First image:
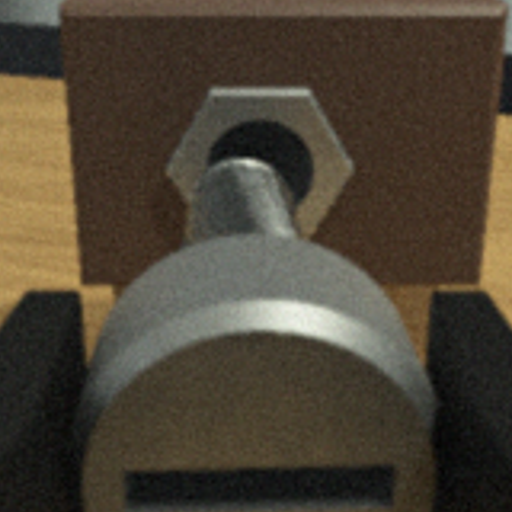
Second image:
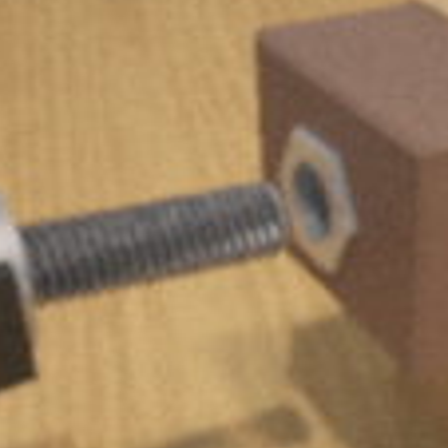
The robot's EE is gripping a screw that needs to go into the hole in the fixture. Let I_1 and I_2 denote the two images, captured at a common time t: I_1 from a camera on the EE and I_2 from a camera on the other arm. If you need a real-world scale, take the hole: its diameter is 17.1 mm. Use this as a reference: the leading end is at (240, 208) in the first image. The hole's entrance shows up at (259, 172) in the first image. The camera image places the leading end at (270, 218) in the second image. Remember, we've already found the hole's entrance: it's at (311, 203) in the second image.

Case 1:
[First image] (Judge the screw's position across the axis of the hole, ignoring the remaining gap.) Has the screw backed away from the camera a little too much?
Yes
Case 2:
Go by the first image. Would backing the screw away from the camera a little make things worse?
Yes
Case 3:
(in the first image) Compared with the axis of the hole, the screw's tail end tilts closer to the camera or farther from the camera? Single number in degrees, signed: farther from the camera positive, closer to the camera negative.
-4
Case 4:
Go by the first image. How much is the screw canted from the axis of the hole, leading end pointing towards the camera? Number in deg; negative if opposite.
-4
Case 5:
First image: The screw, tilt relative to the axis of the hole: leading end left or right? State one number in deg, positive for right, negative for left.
-2
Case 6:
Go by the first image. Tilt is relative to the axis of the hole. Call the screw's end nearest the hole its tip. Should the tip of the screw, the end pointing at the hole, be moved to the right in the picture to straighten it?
Yes
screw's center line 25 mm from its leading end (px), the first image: (245, 272)
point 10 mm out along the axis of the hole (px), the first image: (260, 195)
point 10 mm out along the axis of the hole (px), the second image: (266, 214)
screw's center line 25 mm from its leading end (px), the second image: (153, 241)
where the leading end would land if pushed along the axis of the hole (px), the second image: (304, 209)
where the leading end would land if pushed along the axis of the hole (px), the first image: (241, 188)
